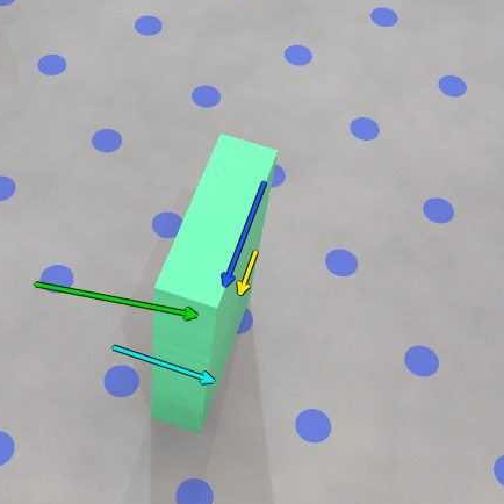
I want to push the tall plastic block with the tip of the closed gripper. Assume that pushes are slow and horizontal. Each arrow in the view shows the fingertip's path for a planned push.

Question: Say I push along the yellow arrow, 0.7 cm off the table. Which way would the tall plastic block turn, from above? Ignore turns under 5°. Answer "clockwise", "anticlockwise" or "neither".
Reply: neither
